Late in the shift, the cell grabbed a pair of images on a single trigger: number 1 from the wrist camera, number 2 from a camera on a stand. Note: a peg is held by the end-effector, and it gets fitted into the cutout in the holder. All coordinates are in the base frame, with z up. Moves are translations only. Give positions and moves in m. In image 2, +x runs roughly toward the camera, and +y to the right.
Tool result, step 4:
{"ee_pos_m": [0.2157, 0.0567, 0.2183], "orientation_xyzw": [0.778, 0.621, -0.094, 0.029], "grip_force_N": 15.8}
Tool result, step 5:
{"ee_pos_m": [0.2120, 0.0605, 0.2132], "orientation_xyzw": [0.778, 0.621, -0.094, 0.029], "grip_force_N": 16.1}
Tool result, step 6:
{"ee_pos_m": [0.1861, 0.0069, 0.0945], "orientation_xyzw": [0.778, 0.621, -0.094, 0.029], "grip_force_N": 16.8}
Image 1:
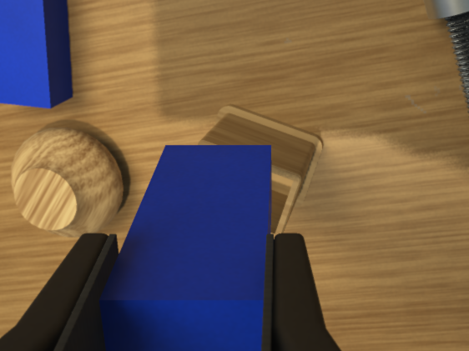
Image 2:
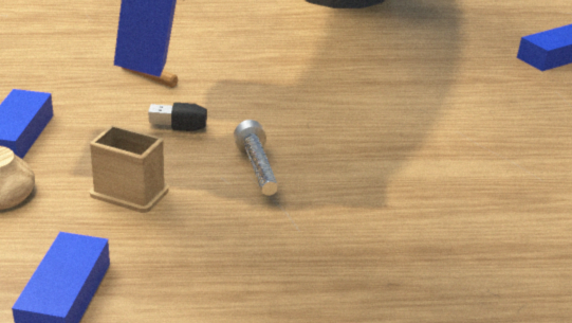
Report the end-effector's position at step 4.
[0.2157, 0.0567, 0.2183]
